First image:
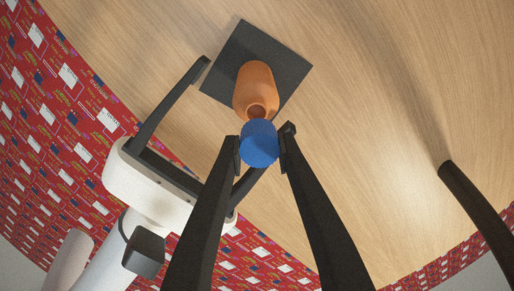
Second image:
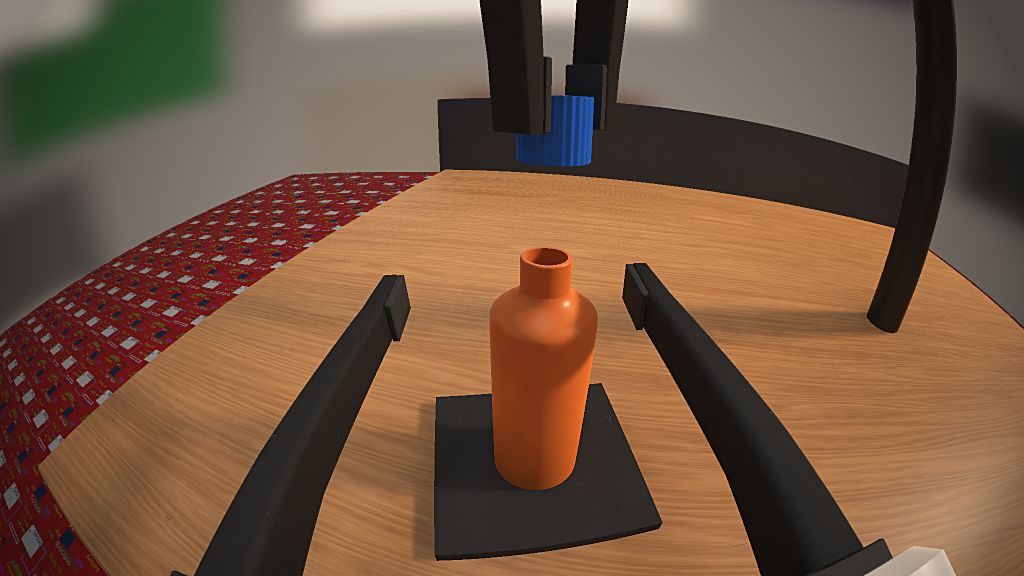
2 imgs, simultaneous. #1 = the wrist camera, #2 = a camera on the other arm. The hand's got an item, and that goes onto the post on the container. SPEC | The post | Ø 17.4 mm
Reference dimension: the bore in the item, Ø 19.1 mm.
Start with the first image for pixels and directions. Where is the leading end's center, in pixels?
(258, 134)
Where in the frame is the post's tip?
(256, 113)
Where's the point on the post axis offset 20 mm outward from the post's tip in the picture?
(256, 125)
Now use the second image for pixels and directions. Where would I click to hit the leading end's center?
(553, 159)
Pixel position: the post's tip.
(546, 256)
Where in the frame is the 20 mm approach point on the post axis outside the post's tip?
(549, 197)
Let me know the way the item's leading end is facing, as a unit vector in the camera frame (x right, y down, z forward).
[0.00, 0.88, 0.47]
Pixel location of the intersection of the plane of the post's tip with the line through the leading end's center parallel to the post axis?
(549, 255)
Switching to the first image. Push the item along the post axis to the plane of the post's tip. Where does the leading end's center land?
(257, 113)
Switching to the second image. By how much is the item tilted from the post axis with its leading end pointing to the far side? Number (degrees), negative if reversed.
0
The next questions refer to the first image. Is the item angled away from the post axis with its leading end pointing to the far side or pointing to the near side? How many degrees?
0 deg
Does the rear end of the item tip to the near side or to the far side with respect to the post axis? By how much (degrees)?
0 deg
